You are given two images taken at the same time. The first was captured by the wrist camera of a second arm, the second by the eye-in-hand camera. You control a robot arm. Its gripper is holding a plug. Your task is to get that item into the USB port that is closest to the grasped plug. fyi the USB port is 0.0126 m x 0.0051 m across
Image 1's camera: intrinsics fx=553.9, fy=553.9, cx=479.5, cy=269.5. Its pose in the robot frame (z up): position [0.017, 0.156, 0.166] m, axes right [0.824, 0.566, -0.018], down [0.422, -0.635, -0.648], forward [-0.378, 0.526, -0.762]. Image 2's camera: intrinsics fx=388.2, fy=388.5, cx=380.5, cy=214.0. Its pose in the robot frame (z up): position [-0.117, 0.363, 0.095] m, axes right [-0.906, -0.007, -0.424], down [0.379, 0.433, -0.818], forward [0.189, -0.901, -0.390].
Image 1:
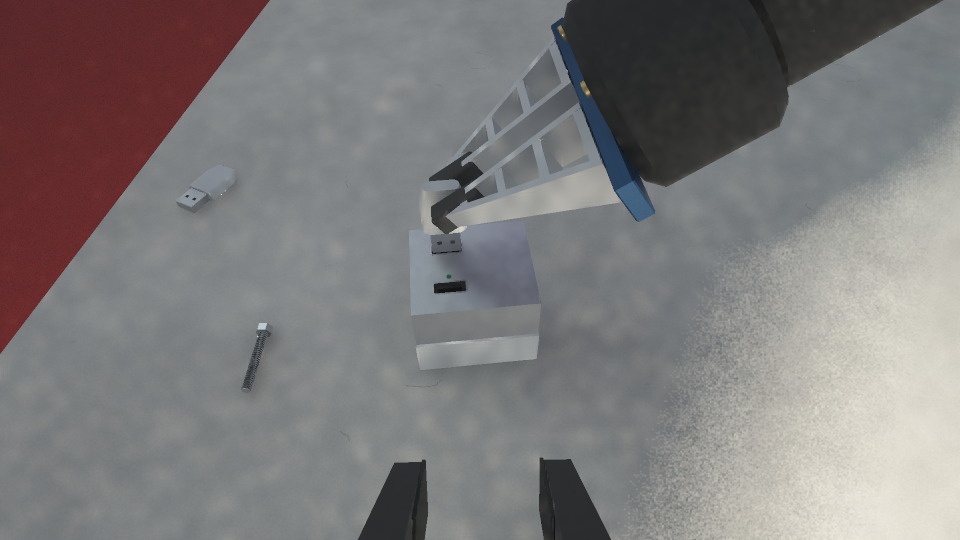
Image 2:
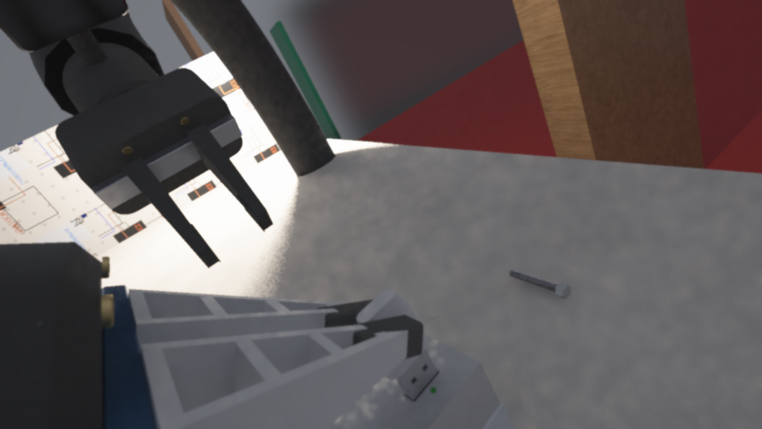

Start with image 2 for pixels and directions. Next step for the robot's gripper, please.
It's lined up and straight, so guide it straight in.
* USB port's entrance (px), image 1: (446, 248)
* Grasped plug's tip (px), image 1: (446, 248)
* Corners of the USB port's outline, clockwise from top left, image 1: (431, 245), (461, 242), (462, 251), (431, 254)
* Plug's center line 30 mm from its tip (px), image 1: (441, 193)
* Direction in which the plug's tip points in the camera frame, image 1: [0.02, 0.65, 0.76]
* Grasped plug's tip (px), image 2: (421, 382)
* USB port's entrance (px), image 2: (422, 383)
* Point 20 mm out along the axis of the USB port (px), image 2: (396, 339)
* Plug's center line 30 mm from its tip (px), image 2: (382, 315)
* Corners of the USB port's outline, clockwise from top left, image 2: (429, 365), (440, 371), (414, 402), (404, 394)
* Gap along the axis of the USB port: 0.2 mm
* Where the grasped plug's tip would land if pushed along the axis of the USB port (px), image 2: (421, 383)
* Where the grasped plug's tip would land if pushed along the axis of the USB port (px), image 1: (446, 248)
